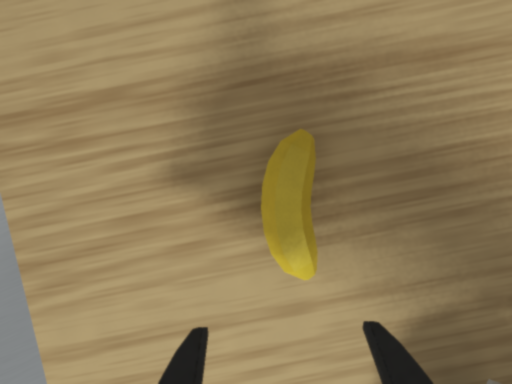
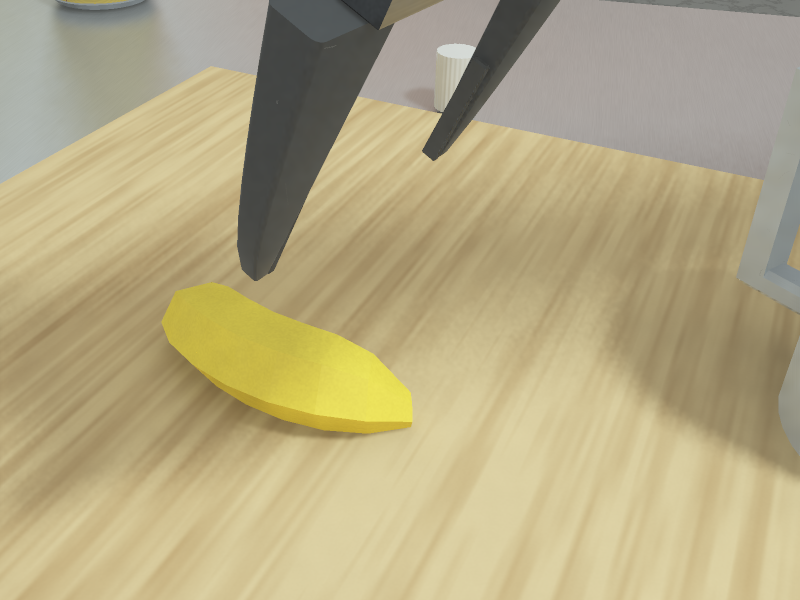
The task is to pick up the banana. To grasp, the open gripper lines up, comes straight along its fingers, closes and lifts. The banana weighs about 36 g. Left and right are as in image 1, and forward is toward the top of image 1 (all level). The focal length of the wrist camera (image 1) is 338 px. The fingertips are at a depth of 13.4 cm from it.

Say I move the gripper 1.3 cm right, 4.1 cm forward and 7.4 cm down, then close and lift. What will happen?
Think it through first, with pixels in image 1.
Open fingertips: [245, 207] and [346, 203]
Their height above the table: 0.7 cm
Way in: clear.
The fingers overlap it by 2.1 cm from their tips.
Width at the pads: 2.9 cm
Once gripped, the pads press on it about 5° from head-on.
Weight: about 36 g
Center of mass: [290, 207]
The pads can hold that.
Answer: It's held firmly, and lifts cleanly.
